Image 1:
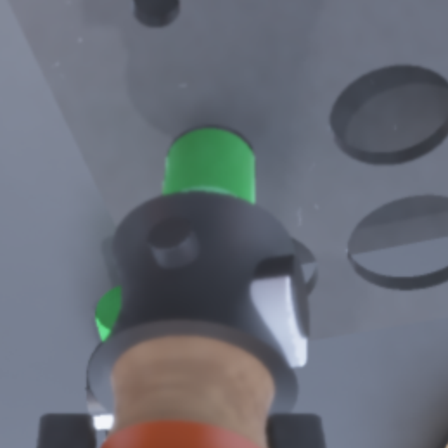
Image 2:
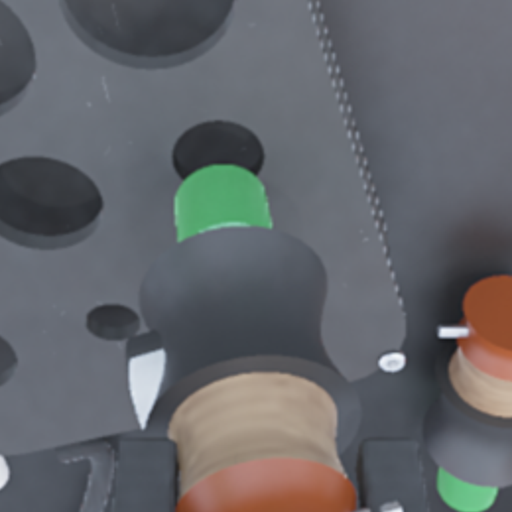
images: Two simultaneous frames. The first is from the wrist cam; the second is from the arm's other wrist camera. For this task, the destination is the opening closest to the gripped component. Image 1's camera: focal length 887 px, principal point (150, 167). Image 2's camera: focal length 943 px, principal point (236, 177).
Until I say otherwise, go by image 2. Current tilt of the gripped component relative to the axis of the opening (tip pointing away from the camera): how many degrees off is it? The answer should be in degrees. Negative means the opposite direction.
1

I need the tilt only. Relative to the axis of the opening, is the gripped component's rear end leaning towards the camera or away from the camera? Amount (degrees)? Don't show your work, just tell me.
Towards, 1°

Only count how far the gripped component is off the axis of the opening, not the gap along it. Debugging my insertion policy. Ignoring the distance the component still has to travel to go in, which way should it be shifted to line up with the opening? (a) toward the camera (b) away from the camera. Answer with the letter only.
a

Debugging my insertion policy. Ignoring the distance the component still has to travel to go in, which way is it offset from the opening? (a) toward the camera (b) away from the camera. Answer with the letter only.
b
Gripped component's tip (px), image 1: (211, 161)
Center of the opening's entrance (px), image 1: (210, 158)
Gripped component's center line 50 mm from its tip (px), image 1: (191, 388)
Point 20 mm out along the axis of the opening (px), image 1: (212, 230)
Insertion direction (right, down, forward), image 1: [0.03, -0.65, 0.76]
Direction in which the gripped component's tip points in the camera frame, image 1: [0.11, -0.66, 0.74]
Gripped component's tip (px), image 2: (220, 198)
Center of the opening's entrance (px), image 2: (218, 157)
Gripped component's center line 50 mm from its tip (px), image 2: (253, 430)
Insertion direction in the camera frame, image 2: [-0.03, -0.64, 0.77]
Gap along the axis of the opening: 6.2 mm
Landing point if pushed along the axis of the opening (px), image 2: (219, 176)
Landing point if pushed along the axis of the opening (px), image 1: (210, 140)
